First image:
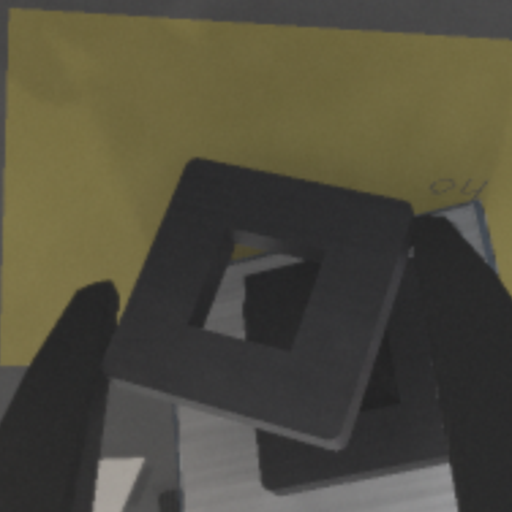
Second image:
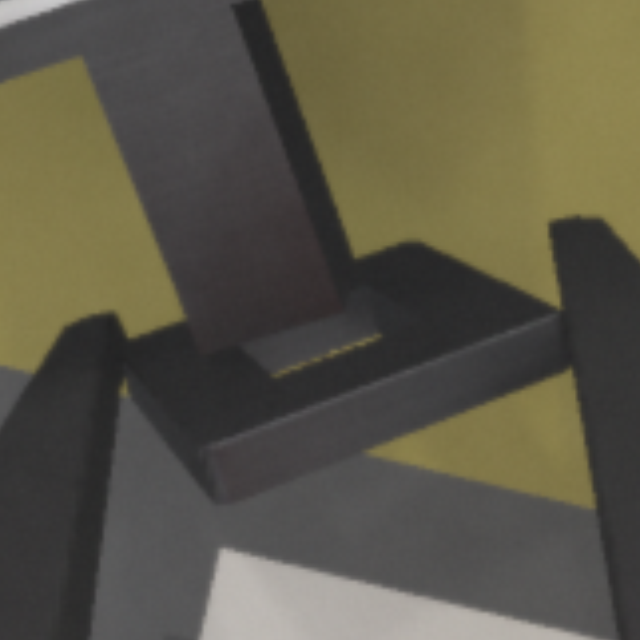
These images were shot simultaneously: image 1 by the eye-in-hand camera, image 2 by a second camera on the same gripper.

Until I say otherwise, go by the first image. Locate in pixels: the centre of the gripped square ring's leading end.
[266, 302]

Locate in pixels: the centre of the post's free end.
[293, 308]

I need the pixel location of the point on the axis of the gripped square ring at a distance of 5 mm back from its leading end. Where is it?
[257, 288]

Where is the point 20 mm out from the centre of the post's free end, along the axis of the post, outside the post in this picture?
[242, 251]

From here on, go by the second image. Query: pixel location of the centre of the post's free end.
[282, 308]

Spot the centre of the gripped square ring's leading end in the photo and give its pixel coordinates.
[323, 328]

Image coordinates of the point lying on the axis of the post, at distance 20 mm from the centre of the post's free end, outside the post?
[355, 500]

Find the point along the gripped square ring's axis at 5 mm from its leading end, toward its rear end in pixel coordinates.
[336, 378]

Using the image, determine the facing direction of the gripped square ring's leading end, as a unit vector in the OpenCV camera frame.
[-0.23, -0.93, -0.28]

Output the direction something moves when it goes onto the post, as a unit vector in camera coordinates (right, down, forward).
[-0.33, -0.91, -0.26]

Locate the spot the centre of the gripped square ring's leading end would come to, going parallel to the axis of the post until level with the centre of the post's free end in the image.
[311, 298]

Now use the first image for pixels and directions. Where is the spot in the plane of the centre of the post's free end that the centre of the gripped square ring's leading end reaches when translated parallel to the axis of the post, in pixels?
[273, 310]

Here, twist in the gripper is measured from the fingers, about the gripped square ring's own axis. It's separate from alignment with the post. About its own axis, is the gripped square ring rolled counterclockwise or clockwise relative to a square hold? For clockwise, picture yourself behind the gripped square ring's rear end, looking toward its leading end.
clockwise

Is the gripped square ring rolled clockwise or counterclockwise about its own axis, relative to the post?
clockwise

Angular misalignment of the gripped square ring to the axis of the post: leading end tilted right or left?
left

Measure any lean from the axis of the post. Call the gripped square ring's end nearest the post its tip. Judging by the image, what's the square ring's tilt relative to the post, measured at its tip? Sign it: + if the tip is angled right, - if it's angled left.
-5°

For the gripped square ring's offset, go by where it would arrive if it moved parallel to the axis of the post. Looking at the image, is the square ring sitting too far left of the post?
Yes

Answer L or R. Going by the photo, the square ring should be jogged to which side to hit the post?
R

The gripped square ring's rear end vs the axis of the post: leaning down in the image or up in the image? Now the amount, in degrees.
up, 1°

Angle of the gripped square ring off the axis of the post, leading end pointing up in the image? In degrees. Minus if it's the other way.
-1
